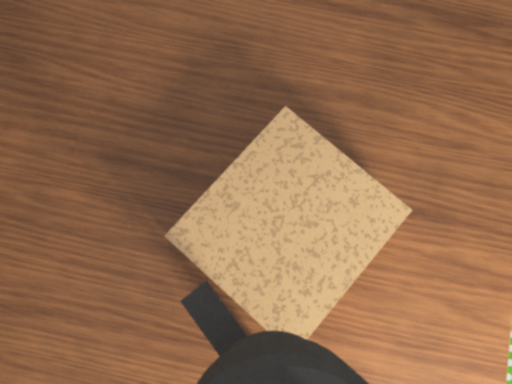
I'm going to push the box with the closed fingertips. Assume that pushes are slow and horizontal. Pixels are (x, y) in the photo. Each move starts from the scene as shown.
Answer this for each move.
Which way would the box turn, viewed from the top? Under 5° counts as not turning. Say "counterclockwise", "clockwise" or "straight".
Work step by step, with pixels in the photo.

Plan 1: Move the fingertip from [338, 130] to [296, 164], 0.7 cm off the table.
Center of mass: [287, 226]
Looking along the push, its line passes 3.5 cm right of the center of mass.
Pushing on the right turns it counterclockwise.
Answer: counterclockwise

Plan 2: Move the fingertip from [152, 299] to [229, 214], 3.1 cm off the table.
Center of mass: [287, 226]
Looking along the push, its line passes 3.8 cm left of the center of mass.
Pushing on the left turns it clockwise.
Answer: clockwise

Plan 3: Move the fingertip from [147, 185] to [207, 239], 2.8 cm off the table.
Center of mass: [287, 226]
Looking along the push, its line passes 4.9 cm right of the center of mass.
Pushing on the right turns it counterclockwise.
Answer: counterclockwise

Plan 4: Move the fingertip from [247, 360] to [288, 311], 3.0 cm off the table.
Center of mass: [287, 226]
Looking along the push, its line passes 4.1 cm right of the center of mass.
Pushing on the right turns it counterclockwise.
Answer: counterclockwise

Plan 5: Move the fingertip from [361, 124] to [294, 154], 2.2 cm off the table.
Center of mass: [287, 226]
Looking along the push, its line passes 4.9 cm right of the center of mass.
Pushing on the right turns it counterclockwise.
Answer: counterclockwise
